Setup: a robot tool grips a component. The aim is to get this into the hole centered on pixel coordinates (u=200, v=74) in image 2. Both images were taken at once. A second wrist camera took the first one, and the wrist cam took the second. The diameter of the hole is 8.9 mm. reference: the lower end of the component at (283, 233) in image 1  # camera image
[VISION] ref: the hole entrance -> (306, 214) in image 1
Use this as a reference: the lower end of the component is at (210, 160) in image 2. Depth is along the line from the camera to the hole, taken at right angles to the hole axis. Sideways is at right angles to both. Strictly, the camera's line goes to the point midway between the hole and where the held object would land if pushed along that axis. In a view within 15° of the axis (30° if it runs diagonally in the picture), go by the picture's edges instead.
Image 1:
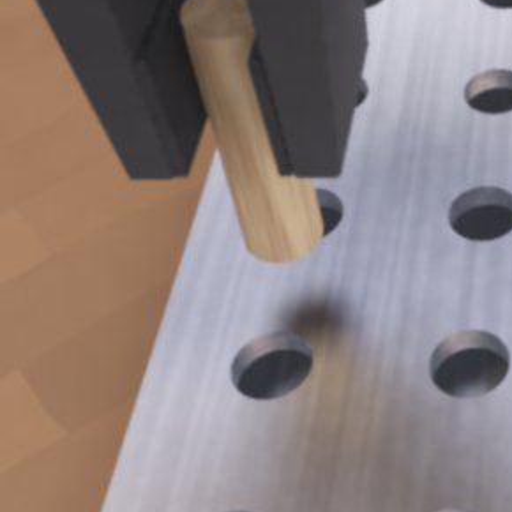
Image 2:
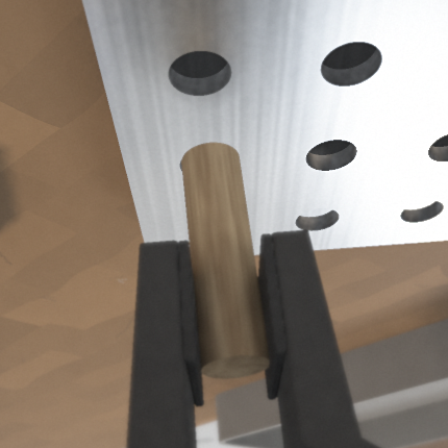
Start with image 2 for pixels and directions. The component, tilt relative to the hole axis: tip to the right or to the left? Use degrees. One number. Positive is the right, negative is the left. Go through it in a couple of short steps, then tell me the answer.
Tip at (210, 160)
30 mm back along its center line: (234, 352)
If it were straight, that would be at (228, 354)
The difference has a component of 6.5 px to the right
At about 7.96 px/mm, that's 6.5 / 7.96 = 0.8 mm
Its tail end leans asin(0.8 / 30) = 2° that way, so its tip points to the left
Final answer: -2
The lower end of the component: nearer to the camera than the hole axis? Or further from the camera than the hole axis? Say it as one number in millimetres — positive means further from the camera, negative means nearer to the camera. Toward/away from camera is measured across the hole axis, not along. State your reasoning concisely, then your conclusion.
Image 2: tip at (210, 160), hole at (200, 74)
Image 1: tip at (283, 233), hole at (306, 214)
Let g be the gap along the axis, d the offset away from image 2's camera, and s the offset to the right in image 2
s ≈ 0.4 mm
In image 2 it looks 12.4 mm out along the axis: 0.73 g + 0.69 d = 12.4
In image 1 it looks -1.3 mm out along the axis: 0.68 g - 0.69 d - 0.25 s = -1.3
Solving: g = 7.9 mm, d = 9.6 mm
Final answer: 9.6
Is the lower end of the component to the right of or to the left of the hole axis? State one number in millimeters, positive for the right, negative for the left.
0.4
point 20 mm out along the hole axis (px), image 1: (273, 95)
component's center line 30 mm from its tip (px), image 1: (231, 25)
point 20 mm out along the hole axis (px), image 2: (210, 193)
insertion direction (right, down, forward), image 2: [-0.10, -0.88, 0.47]
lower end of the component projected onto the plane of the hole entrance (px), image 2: (206, 118)
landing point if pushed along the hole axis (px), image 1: (297, 277)
